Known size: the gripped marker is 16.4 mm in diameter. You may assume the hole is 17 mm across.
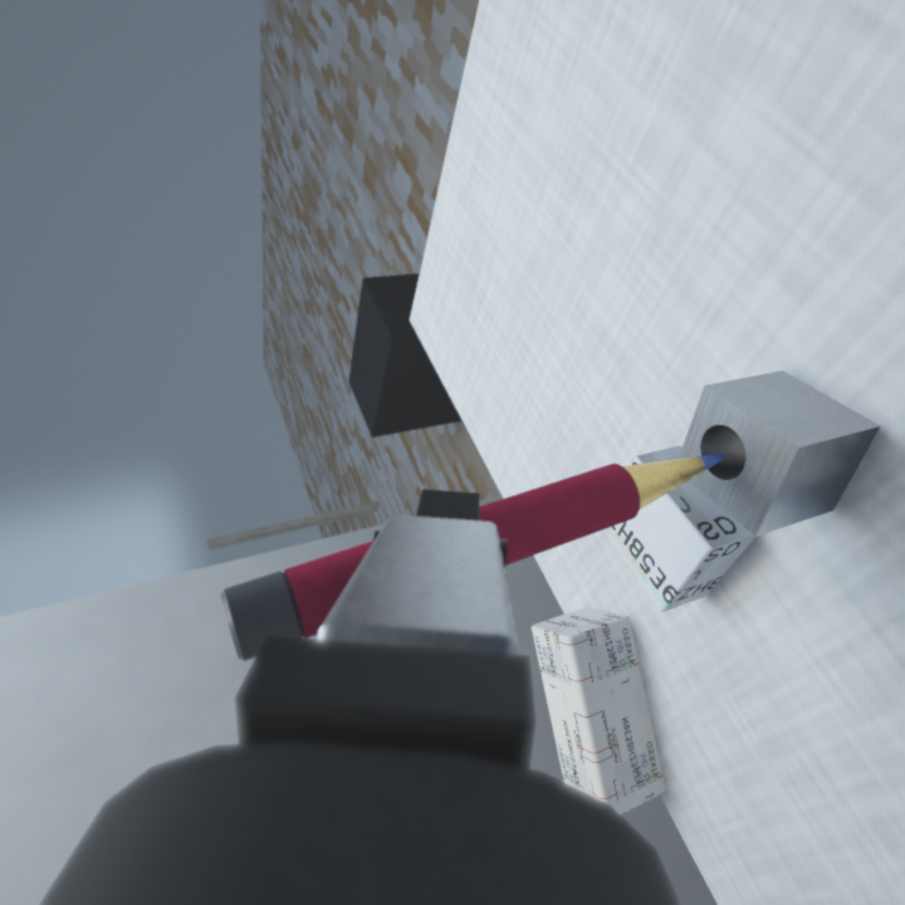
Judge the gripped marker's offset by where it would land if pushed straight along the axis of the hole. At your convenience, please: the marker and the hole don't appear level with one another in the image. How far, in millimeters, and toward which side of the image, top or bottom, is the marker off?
Toward the bottom, 1.2 mm
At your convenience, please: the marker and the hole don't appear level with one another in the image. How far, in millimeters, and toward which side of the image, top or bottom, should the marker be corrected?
Toward the top, 1.2 mm
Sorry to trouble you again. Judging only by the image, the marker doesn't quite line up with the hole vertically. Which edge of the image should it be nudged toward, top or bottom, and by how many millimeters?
Top, 1.2 mm
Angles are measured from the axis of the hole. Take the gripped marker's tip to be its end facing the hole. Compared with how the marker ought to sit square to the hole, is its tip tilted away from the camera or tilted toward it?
Toward it
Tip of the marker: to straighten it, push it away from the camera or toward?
Away
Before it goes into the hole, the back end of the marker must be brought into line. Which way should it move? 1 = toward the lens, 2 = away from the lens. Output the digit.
1
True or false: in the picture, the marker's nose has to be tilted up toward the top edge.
False
